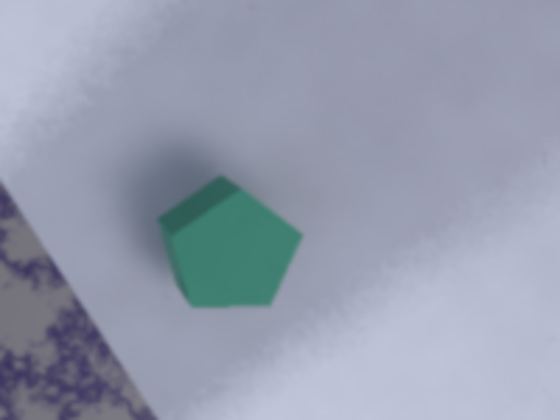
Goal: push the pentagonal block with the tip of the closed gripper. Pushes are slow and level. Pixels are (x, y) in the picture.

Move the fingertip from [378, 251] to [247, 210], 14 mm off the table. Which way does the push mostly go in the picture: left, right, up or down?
left

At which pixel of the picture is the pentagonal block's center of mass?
[225, 245]

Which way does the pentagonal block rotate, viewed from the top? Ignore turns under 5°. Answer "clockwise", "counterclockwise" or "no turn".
counterclockwise
